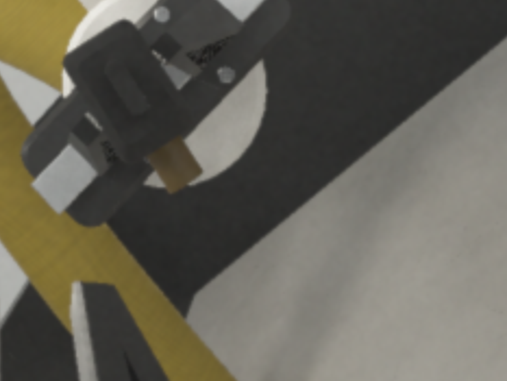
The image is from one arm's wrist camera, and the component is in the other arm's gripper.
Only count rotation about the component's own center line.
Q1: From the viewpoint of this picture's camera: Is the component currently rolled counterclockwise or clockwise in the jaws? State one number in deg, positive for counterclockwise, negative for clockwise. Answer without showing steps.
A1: -13
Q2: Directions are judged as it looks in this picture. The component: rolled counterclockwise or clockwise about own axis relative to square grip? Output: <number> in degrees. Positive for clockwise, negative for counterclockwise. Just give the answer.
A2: 13
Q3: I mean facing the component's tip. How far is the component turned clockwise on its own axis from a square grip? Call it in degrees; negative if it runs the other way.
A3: 13
